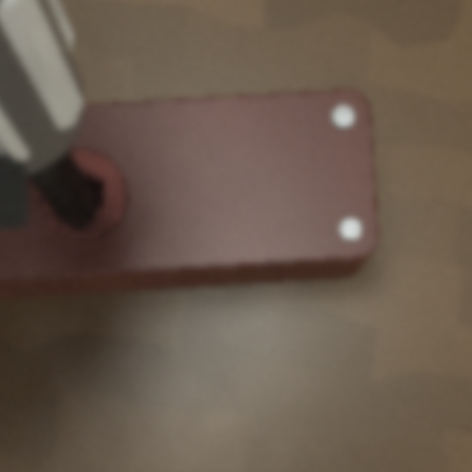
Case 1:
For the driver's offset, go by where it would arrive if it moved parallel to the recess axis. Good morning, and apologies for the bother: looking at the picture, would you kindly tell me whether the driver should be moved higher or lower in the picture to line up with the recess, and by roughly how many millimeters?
Higher, by 4.7 mm
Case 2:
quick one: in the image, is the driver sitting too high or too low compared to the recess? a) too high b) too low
b
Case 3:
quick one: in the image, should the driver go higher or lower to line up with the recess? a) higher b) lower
a
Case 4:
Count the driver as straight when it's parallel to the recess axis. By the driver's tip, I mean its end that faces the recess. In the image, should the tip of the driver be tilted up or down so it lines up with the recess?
up
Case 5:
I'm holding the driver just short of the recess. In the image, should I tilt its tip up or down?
Up
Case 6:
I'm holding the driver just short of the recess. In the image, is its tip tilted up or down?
Down
